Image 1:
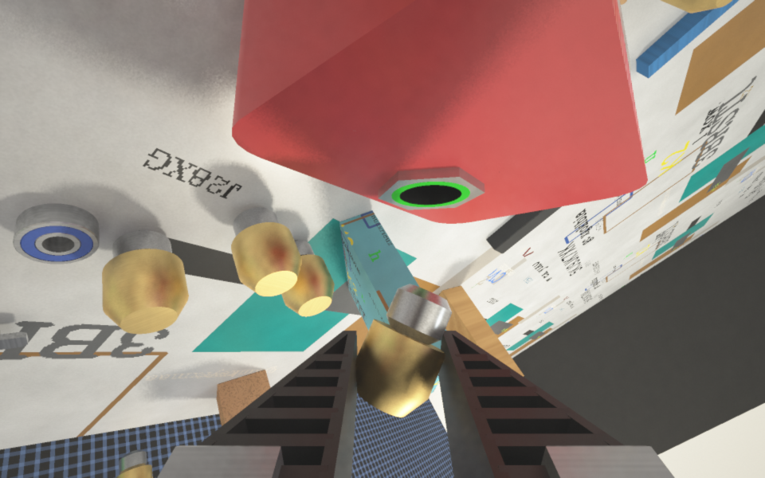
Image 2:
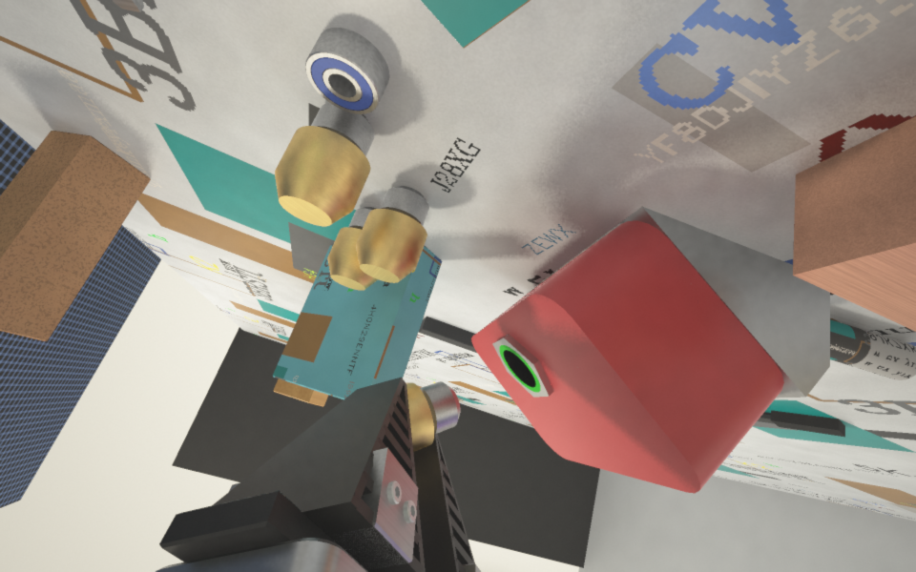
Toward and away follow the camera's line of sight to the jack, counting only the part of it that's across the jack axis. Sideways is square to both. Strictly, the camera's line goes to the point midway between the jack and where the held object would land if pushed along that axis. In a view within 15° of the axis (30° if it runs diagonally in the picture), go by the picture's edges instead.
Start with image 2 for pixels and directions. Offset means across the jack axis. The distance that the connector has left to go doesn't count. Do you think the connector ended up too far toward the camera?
No
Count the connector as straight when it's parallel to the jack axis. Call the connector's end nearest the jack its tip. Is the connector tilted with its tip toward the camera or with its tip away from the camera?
It's tilted 17° with its tip away from the camera.
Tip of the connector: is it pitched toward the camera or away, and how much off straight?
Away, 17°
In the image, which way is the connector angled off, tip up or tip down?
Tip down
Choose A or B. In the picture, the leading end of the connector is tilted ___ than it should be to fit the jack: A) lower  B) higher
A
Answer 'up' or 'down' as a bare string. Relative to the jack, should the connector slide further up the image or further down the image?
down
